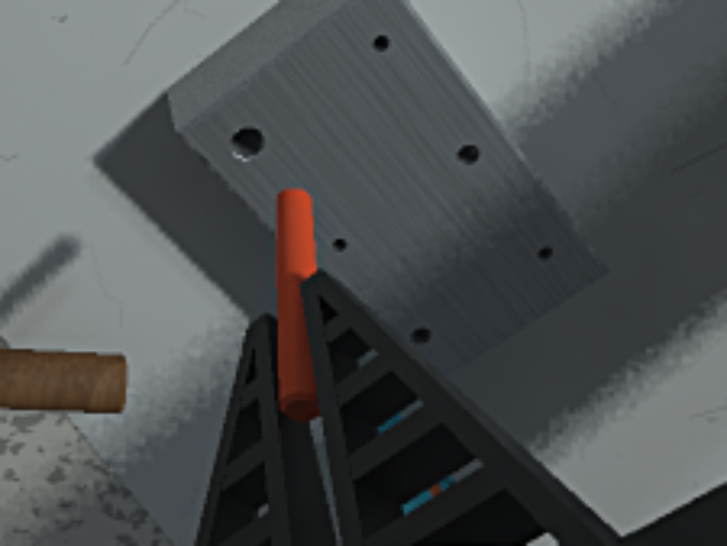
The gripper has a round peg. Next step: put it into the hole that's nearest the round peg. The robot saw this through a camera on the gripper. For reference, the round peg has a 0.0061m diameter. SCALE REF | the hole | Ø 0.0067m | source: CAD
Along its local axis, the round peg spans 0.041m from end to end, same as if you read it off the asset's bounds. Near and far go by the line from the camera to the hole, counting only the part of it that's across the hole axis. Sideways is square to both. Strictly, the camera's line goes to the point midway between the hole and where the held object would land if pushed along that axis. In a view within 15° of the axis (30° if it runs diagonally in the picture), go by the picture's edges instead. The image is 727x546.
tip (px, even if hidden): (293,198)
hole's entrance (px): (247,143)
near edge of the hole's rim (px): (241,129)
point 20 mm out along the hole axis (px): (268,197)
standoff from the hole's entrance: 25 mm
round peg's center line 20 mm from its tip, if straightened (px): (323,269)
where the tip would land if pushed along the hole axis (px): (264,131)
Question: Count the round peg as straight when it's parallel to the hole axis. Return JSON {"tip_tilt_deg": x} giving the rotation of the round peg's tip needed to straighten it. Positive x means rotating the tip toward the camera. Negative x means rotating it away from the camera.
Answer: {"tip_tilt_deg": -7}
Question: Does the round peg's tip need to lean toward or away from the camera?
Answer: It needs to lean away from the camera.
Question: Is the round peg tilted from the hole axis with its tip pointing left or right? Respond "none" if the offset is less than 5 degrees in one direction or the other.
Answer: right
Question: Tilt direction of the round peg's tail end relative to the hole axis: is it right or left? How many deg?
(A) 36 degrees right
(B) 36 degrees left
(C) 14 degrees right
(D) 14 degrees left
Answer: D
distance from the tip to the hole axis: 4 mm
